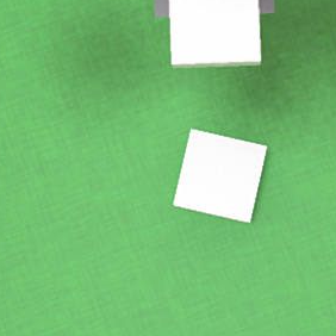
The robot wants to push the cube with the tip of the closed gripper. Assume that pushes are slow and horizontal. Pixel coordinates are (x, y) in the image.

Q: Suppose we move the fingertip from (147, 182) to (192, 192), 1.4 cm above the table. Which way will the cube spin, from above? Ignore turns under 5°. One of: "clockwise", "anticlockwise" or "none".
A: anticlockwise
